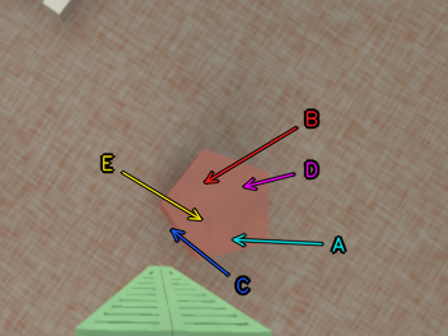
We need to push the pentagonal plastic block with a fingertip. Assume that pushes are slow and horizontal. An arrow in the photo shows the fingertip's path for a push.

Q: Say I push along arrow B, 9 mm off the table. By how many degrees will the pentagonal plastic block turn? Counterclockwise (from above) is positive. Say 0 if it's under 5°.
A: 20
